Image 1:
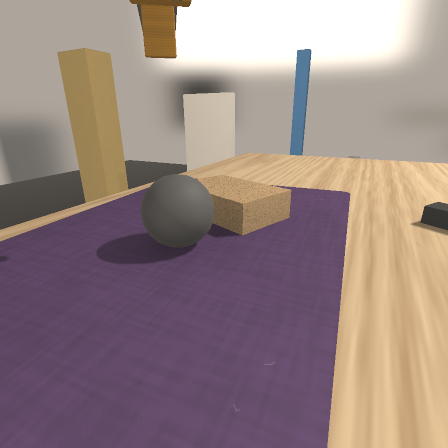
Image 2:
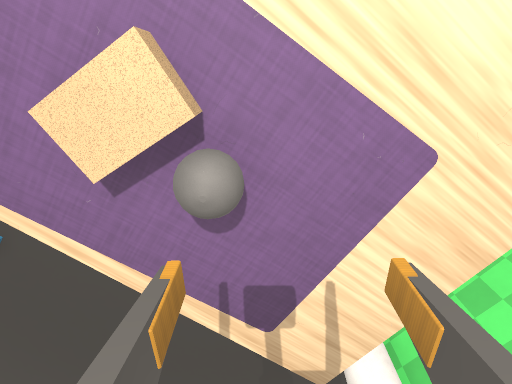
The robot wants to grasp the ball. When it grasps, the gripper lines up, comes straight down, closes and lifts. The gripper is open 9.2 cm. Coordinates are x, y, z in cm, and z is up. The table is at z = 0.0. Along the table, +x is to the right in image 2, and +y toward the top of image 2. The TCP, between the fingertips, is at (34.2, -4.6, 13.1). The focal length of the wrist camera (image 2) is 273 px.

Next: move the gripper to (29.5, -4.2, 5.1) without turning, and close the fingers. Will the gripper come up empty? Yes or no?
Yes
